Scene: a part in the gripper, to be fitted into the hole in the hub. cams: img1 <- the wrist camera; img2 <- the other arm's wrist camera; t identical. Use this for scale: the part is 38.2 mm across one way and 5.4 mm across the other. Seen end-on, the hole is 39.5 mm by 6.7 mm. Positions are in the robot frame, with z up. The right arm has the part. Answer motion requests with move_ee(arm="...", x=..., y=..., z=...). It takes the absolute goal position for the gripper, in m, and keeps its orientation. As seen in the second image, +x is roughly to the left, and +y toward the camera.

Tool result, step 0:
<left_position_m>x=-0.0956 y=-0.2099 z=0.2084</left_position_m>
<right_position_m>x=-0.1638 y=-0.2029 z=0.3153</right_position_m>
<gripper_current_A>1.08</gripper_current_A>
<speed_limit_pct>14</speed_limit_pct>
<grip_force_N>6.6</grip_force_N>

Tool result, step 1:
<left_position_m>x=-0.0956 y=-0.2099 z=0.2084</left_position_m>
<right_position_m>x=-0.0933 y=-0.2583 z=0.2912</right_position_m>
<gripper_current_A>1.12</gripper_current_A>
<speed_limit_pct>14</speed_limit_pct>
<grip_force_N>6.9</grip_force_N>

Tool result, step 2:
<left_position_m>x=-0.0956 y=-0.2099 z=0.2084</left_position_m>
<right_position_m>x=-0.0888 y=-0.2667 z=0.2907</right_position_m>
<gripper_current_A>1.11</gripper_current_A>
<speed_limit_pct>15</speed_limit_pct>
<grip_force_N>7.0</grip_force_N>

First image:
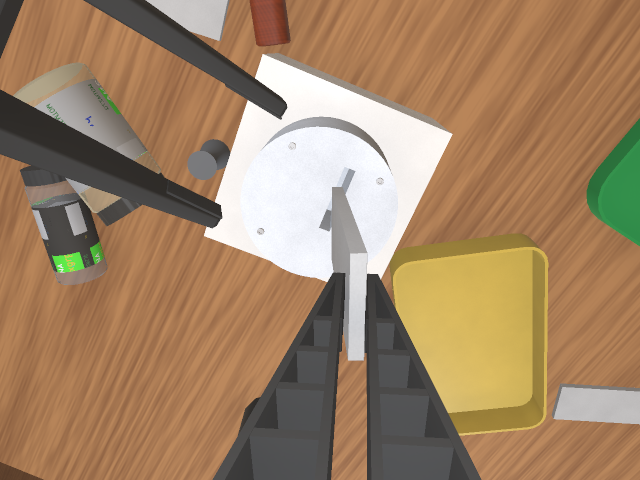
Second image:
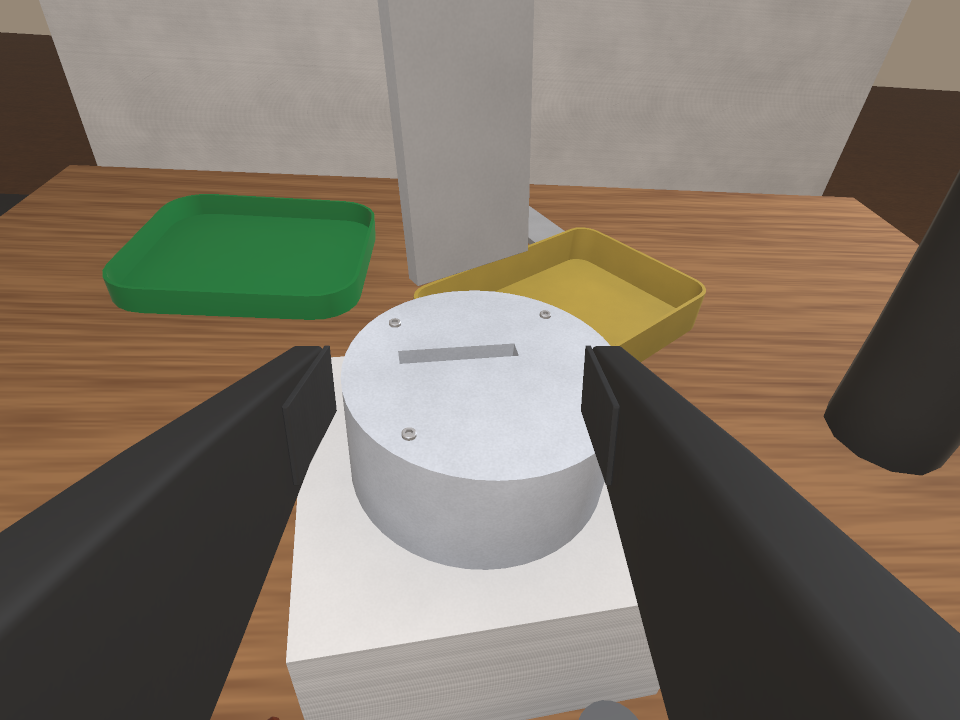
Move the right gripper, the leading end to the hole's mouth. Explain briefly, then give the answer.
Now at x=-0.0888 y=-0.2667 z=0.2907
Move by x=0.0021 y=0.0020 z=-0.0326
x: -0.0888 + 0.0021 = -0.0867
y: -0.2667 + 0.0020 = -0.2647
z: 0.2907 - 0.0326 = 0.2581
=> move_ee(arm="right", x=-0.0867, y=-0.2647, z=0.2581)
